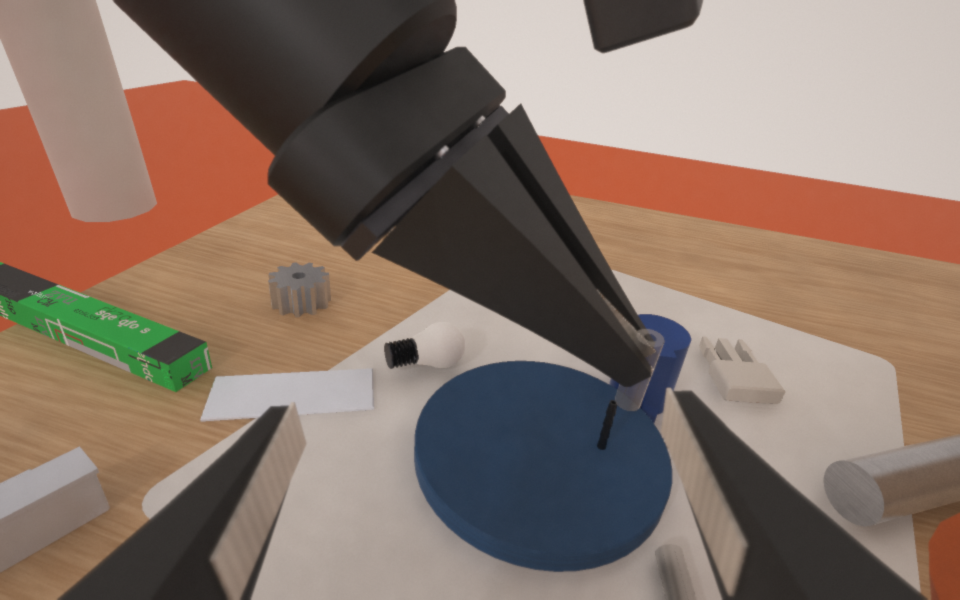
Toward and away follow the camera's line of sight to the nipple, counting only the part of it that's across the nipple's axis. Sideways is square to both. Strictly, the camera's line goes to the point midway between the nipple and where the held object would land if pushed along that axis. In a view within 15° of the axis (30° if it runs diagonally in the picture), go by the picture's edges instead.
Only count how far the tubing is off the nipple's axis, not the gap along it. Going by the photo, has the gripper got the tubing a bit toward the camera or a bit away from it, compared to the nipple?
A bit toward the camera, 2.2 mm.
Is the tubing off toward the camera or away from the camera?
toward the camera
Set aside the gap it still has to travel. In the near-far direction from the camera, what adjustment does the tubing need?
Move it farther from the camera.
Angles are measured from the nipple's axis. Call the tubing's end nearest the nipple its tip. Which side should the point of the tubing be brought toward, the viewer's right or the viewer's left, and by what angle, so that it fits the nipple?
The viewer's right, 2°
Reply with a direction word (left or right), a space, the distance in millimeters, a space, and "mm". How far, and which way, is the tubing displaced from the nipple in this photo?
right 5.0 mm
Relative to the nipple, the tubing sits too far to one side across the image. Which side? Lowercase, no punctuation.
right
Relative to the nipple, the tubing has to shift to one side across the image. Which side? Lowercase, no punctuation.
left
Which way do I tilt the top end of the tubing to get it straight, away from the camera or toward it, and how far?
Away from the camera, 5 degrees
